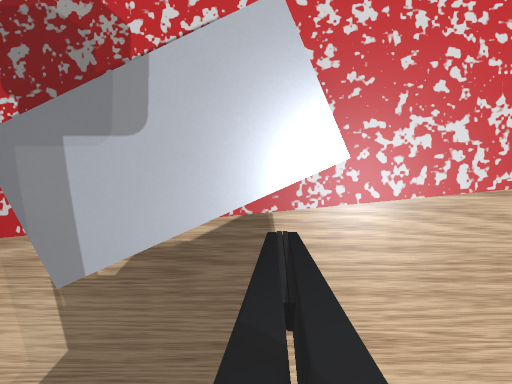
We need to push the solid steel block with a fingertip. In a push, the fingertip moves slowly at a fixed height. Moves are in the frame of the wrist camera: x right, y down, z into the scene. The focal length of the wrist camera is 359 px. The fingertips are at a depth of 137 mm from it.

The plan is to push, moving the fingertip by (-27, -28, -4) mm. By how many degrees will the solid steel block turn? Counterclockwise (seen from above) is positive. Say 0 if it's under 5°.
0
